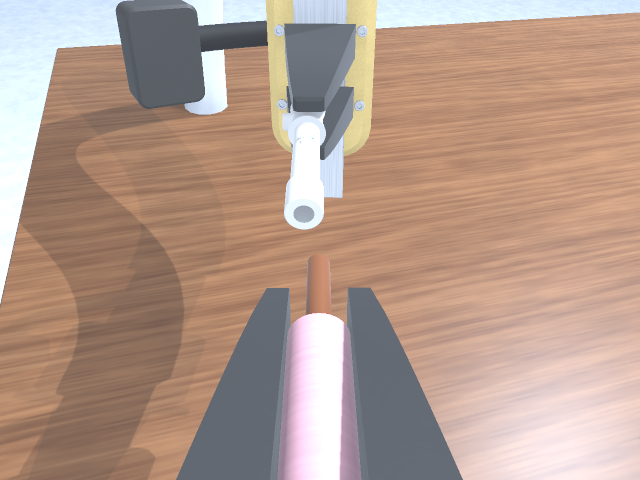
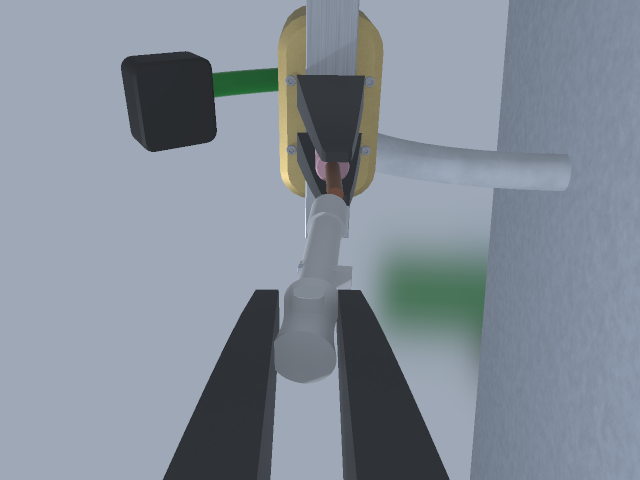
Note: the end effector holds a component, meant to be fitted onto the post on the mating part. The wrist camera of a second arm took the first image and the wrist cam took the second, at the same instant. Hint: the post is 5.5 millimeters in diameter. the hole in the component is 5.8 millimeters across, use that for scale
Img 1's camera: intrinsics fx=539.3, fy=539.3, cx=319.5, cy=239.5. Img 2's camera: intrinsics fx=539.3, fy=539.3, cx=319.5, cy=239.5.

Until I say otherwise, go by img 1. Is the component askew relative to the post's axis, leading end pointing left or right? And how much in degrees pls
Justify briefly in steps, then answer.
Leading end at x=303, y=214
50 mm back along its center line: x=307, y=130
If it were straight, that would be at x=306, y=144
The difference has a component of 0.0 px right
At about 2.87 px/mm, that's 0.0 / 2.87 = 0.0 mm
Its rear end leans asin(0.0 / 50) = 0° that way
Answer: 0 degrees
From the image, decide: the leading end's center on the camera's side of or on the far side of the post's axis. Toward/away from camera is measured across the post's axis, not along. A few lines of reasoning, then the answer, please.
Img 1: leading end at x=303, y=214, post at x=318, y=263
Img 2: leading end at x=329, y=210, post at x=335, y=195
Let g be the gap along the axis, d the offset away from img 1's camera, and s the offset to the right in img 1
s ≈ -4.0 mm
In img 1 it looks 13.4 mm out along the axis: 0.57 g - 0.82 d - 0.02 s = 13.4
In img 2 it looks -2.2 mm across the axis (right is positive): 1.0 d - 0.09 s = -2.2
Solving: g = 19.7 mm, d = -2.6 mm
Answer: camera's side
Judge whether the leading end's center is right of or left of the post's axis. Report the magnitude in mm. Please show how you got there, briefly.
Leading end at x=303, y=214, post at x=318, y=263
Gap along the axis ≈ 19.9 mm
Pushed straight on, it lands at x=302, y=254
Its miss has a component of 16.6 px left
Scale that way ≈ 4.13 px/mm
Offset = 16.6 / 4.13 = 4.0 mm
Answer: 4.0 mm left
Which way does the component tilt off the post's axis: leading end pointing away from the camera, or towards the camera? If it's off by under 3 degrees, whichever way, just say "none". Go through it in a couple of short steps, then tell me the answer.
Leading end at x=303, y=214
50 mm back along its center line: x=307, y=130
If it were straight, that would be at x=306, y=144
The difference has a component of 14.7 px towards the camera
At about 2.73 px/mm, that's 14.7 / 2.73 = 5.4 mm
Its rear end leans asin(5.4 / 50) = 6° that way, so its leading end points away from the camera
Answer: away
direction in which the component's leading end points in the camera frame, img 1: [0.00, 0.62, -0.79]
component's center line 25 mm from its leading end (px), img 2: x=321, y=251
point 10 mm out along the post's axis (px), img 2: x=336, y=208
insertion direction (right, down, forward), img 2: [-0.02, -0.48, 0.88]
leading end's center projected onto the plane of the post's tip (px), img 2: x=327, y=184
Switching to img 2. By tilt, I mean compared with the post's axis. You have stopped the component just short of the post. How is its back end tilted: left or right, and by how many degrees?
Left, 6°
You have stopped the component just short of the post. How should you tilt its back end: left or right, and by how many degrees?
Right, 6°
